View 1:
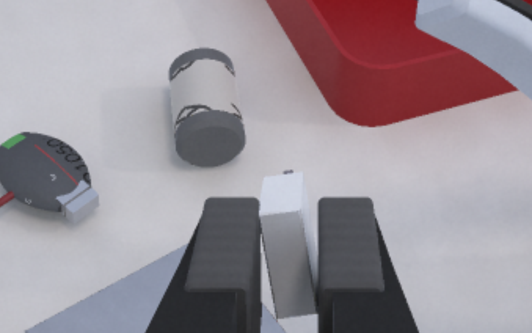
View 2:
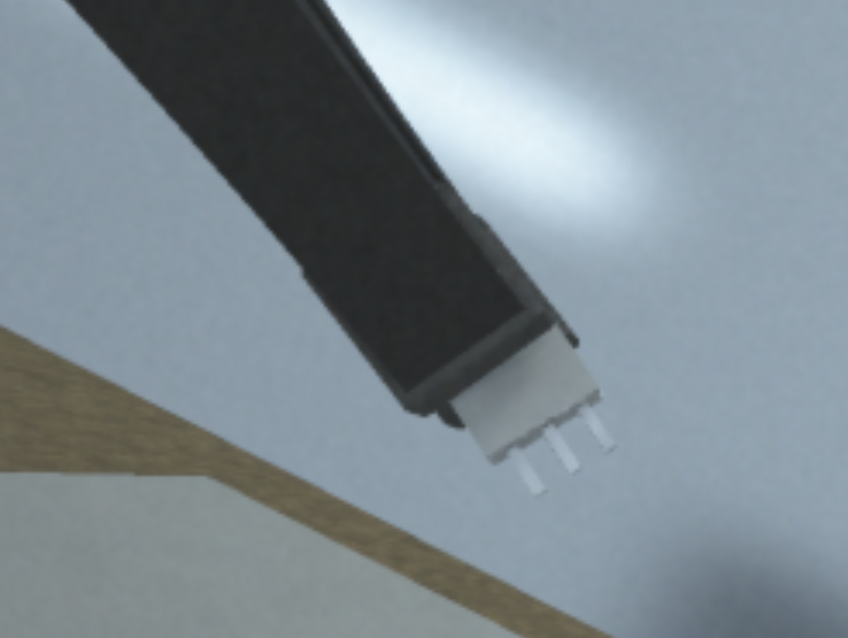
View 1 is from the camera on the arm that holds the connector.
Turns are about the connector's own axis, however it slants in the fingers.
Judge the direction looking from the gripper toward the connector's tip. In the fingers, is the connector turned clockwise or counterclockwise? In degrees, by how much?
counterclockwise, 9 degrees
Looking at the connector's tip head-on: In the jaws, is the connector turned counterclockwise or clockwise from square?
clockwise
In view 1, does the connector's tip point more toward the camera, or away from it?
away
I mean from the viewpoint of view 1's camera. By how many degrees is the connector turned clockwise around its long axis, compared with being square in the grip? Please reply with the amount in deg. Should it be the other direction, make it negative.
-9
